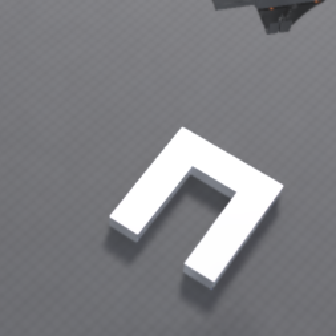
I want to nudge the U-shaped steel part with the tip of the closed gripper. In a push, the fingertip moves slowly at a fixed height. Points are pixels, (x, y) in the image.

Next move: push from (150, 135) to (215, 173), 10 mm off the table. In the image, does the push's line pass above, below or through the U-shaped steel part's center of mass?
Above it

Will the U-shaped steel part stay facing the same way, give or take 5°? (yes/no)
no
